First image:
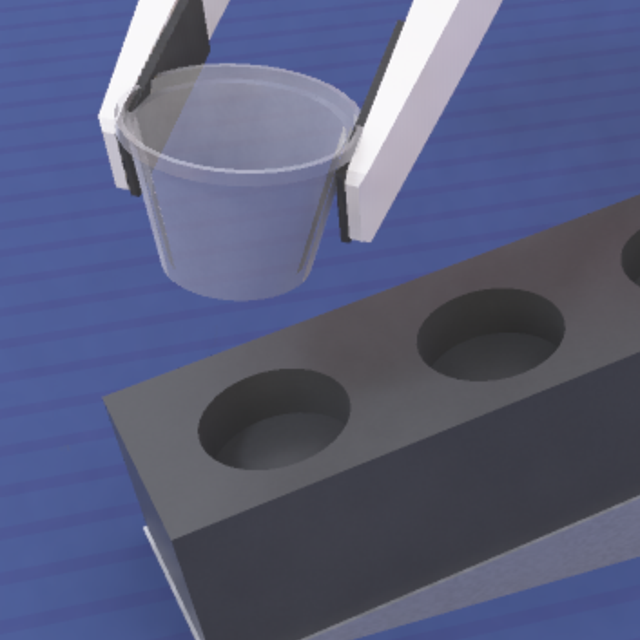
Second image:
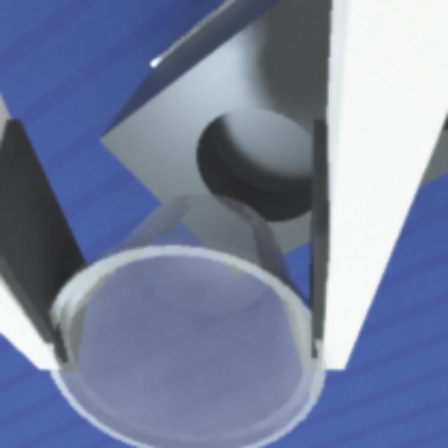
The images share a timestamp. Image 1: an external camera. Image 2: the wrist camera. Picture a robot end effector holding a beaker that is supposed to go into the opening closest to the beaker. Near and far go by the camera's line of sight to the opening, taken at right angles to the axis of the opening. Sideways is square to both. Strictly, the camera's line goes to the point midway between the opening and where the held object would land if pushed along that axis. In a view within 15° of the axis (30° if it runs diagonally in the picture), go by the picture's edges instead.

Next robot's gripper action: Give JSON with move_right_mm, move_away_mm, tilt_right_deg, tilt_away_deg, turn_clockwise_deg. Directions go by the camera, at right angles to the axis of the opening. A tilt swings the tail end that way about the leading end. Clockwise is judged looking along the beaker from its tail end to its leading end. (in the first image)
{"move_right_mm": -0.7, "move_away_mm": -2.9, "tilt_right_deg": -14, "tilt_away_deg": -2, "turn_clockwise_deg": 0}
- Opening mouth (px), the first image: (274, 417)
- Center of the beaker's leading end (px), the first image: (236, 261)
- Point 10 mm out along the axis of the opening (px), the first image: (261, 369)
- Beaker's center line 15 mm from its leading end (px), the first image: (239, 171)
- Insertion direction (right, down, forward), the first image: [0.13, 0.76, 0.64]
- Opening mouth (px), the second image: (260, 168)
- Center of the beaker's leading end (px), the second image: (208, 258)
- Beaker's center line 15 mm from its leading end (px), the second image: (195, 319)
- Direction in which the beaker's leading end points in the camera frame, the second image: [0.01, -0.59, 0.80]
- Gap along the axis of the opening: 28.4 mm
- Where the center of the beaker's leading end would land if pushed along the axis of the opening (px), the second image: (255, 155)
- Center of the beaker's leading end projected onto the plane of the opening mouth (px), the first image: (275, 405)
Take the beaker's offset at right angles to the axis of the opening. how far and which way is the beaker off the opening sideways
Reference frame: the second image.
1.8 mm left
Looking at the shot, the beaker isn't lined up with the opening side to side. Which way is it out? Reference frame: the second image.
Left
